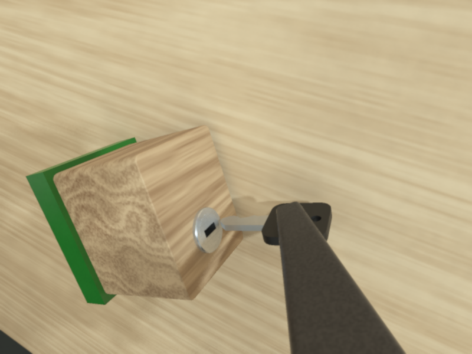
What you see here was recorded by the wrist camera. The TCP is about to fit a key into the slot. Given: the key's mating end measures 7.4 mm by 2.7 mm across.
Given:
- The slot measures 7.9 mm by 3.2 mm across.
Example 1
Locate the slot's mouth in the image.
(210, 229)
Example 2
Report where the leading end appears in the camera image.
(221, 222)
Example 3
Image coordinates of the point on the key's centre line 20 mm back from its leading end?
(267, 222)
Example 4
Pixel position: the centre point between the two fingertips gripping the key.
(292, 222)
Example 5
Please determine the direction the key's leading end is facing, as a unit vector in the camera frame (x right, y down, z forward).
[-0.91, 0.05, 0.41]
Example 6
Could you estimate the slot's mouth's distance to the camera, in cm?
13.5 cm
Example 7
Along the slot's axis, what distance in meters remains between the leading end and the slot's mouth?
0.001 m
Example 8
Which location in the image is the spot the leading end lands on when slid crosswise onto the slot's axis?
(213, 229)
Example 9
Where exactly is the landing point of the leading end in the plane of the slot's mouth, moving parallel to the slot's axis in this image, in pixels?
(219, 222)
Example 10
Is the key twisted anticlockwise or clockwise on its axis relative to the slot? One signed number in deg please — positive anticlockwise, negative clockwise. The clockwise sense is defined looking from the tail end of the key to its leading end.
6
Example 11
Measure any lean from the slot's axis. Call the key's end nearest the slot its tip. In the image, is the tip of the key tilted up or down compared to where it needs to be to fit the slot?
up
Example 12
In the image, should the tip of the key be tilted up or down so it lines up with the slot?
down
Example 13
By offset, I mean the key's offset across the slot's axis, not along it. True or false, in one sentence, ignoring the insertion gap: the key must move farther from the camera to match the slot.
False, it must not move farther from the camera.
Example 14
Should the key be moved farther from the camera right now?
No
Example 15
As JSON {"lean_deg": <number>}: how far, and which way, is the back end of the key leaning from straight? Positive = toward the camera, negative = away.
{"lean_deg": -7}
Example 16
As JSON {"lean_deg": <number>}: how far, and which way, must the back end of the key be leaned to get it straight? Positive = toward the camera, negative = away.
{"lean_deg": 7}
